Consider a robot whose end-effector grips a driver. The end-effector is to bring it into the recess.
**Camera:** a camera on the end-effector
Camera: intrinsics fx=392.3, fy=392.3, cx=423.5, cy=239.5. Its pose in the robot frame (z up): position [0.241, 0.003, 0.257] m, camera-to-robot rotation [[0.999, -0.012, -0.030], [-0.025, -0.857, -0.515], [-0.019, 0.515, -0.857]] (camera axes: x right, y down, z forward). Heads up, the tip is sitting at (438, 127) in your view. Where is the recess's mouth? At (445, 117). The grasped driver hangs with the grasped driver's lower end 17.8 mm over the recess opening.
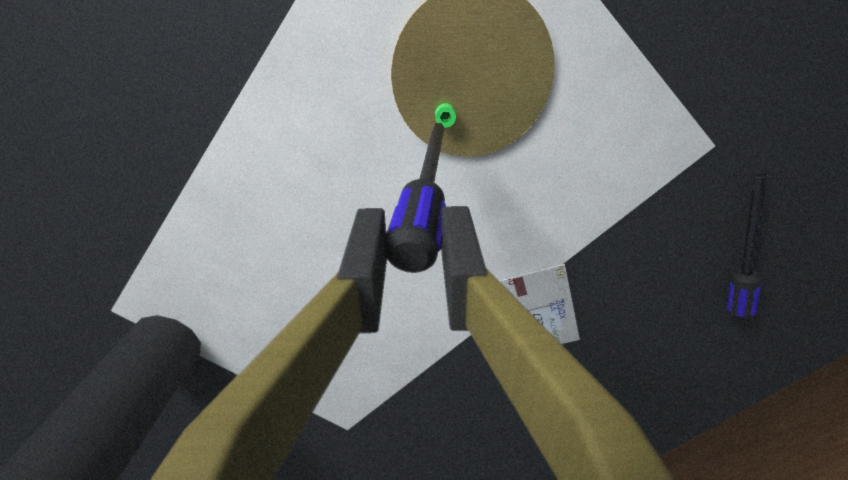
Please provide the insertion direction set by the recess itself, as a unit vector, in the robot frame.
[0.00, 0.00, -1.00]
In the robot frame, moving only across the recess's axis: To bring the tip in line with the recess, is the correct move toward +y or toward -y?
+y
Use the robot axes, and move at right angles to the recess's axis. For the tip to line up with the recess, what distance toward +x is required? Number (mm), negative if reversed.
+4.5
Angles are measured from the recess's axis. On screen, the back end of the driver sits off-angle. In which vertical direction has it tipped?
Down
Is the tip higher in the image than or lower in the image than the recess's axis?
Lower
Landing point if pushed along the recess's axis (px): (438, 119)
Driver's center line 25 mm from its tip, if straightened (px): (439, 140)
